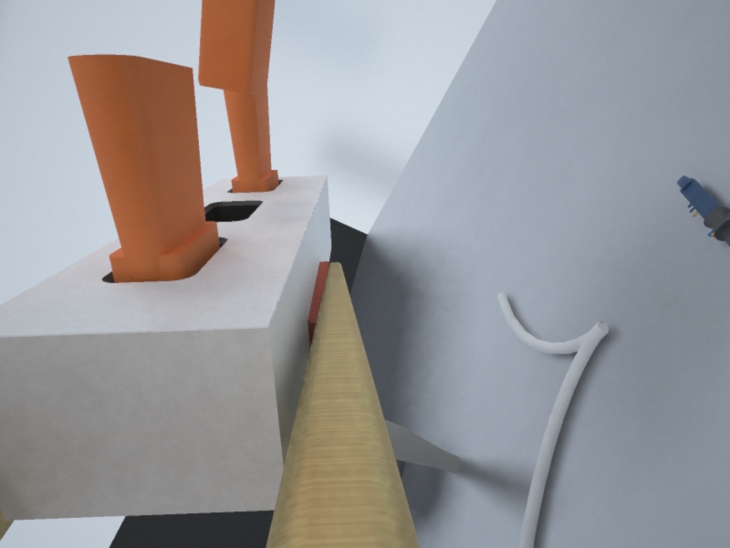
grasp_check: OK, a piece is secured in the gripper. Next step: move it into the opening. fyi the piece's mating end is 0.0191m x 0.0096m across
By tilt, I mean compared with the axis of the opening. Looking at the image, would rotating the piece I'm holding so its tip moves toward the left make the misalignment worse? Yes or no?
Yes

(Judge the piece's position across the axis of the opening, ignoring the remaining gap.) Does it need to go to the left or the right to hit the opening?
left

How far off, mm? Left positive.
-4.3 mm
